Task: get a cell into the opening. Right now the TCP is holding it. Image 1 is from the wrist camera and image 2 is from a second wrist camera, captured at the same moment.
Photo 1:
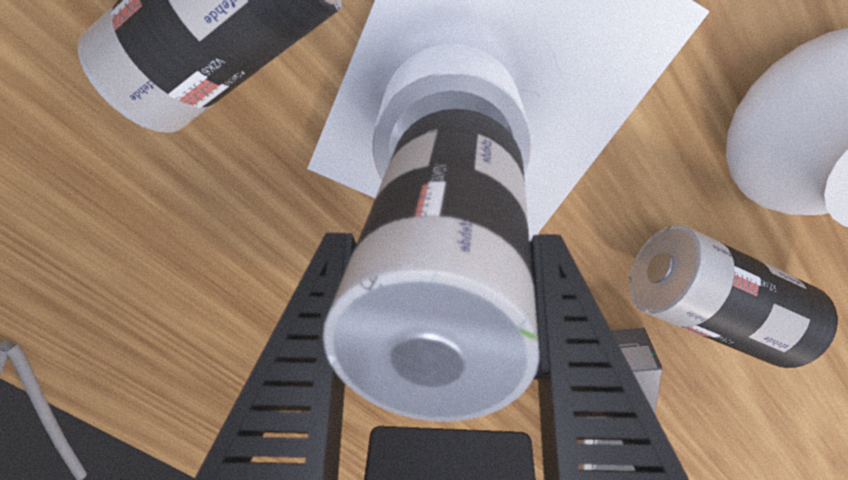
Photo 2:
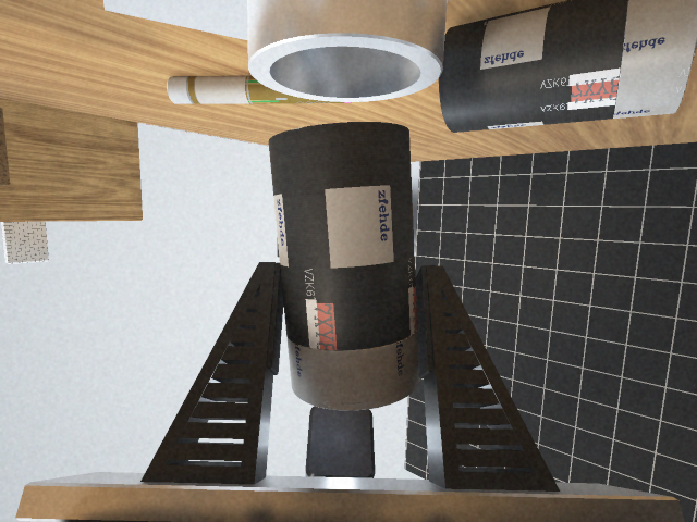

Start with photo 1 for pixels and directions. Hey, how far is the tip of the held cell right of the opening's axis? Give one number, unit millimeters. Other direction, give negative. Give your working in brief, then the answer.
Tip at [456, 171], opening at [451, 152]
Gap along the axis ≈ 13.1 mm
Pushed straight in, it lands at [455, 149]
Its miss has a component of 4.5 px right
Scale that way ≈ 3.68 px/mm
Offset = 4.5 / 3.68 = 1.2 mm
Final answer: 1.2
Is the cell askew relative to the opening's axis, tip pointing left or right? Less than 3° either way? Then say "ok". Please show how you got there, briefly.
Tip at [456, 171]
50 mm back along its center line: [435, 307]
If it were straight, that would be at [462, 309]
The difference has a component of 26.7 px left
At about 5.88 px/mm, that's 26.7 / 5.88 = 4.5 mm
Its tail end leans asin(4.5 / 50) = 5° that way, so its tip points right
Final answer: Right
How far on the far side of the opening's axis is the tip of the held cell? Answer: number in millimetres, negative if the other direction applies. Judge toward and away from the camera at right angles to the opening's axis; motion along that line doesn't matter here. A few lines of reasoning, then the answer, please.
Photo 1: tip at [456, 171], opening at [451, 152]
Photo 2: tip at [338, 136], opening at [344, 76]
Let g be the gap along the axis, d the offset away from photo 1's camera, and s the offset to the right in photo 1
s ≈ 1.2 mm
In photo 1 it looks 4.8 mm out along the axis: 0.43 g + 0.9 d - 0.01 s = 4.8
In photo 2 it looks 12.7 mm out along the axis: 0.95 g - 0.3 d + 0.01 s = 12.7
Solving: g = 13.1 mm, d = -0.9 mm
Final answer: -0.9
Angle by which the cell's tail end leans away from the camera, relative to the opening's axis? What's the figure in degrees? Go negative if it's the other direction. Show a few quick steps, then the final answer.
If it were straight, the cell would be seen about 28° from end-on
It's seen about 28° from end-on
Its tail end leans 28 - 28 = 0°
Final answer: 0
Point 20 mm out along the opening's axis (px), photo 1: [452, 188]
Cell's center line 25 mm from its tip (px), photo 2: [345, 241]
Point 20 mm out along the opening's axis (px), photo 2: [342, 166]
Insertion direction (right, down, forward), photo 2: [0.02, -0.99, -0.15]
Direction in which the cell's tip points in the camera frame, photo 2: [-0.07, -0.99, -0.15]
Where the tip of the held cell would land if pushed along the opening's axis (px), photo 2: [339, 78]
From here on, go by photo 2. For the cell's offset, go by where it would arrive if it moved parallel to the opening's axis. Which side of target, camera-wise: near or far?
Far.
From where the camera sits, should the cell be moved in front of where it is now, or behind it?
in front
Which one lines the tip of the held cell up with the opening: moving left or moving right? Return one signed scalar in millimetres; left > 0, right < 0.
-1.2
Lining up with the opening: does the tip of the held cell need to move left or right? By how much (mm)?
Right, 1.2 mm
